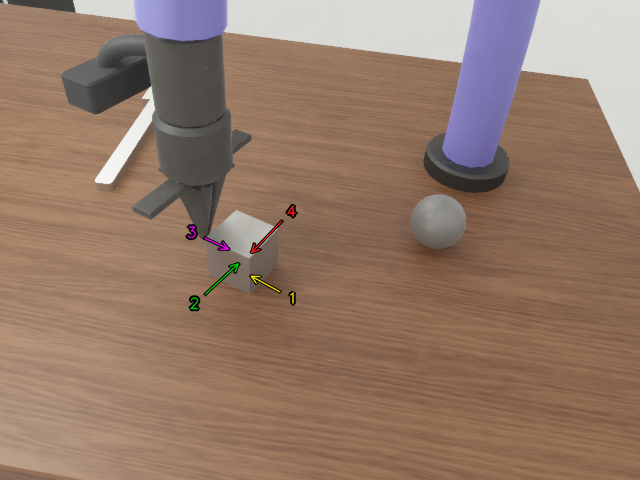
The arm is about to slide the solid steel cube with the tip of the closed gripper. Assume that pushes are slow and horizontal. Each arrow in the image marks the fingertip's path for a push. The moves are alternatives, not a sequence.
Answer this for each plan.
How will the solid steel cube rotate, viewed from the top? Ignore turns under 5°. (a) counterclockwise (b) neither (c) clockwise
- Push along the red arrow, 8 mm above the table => b
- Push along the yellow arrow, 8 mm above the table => c
